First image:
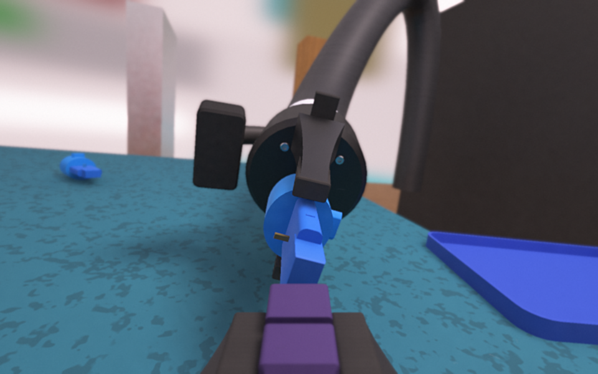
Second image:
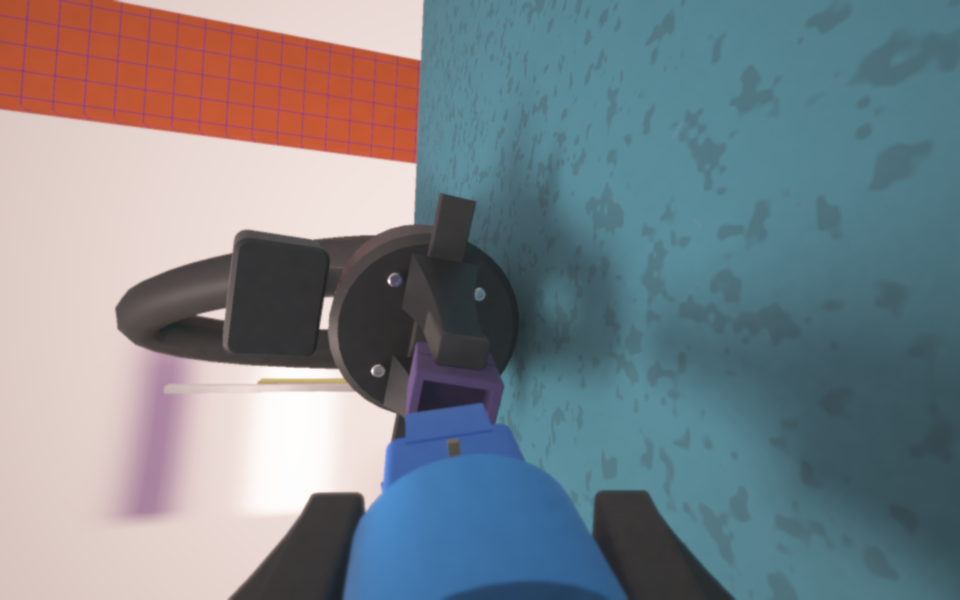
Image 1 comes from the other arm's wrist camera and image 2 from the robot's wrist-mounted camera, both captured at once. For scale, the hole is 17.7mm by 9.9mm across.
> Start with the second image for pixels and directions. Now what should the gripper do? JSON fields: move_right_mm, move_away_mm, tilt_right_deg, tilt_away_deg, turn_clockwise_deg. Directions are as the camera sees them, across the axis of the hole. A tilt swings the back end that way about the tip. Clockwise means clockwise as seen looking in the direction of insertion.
{"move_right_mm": 2.7, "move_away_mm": -0.1, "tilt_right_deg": -2, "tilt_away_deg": 1, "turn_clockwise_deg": 17}

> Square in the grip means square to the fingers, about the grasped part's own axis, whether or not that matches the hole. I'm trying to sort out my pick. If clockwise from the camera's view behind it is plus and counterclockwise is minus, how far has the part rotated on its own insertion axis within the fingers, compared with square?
-5°

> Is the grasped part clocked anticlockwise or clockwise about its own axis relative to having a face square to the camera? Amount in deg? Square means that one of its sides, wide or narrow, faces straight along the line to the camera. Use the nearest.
Clockwise, 4°
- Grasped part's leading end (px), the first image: (302, 283)
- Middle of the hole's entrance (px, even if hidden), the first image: (299, 318)
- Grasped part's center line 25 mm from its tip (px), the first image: (299, 241)
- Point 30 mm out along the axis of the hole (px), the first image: (299, 254)
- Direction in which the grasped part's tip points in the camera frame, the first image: [0.03, 0.32, -0.95]
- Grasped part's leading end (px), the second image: (446, 426)
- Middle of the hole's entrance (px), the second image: (455, 404)
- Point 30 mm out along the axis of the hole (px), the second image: (466, 474)
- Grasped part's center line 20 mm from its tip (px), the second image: (455, 476)
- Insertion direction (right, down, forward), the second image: [-0.12, -0.22, 0.97]
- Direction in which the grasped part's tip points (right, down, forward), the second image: [-0.15, -0.19, 0.97]
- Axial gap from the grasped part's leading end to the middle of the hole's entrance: 10.7 mm
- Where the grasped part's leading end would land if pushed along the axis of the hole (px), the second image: (444, 405)
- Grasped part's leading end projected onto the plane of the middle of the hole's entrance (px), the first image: (302, 310)

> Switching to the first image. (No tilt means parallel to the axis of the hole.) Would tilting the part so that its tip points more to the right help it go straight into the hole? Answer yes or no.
no

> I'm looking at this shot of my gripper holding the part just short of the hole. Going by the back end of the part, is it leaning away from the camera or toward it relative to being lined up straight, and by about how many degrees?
Away from the camera, 2°

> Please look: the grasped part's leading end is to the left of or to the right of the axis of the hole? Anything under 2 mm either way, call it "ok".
ok

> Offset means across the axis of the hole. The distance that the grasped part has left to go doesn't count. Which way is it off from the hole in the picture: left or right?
Right
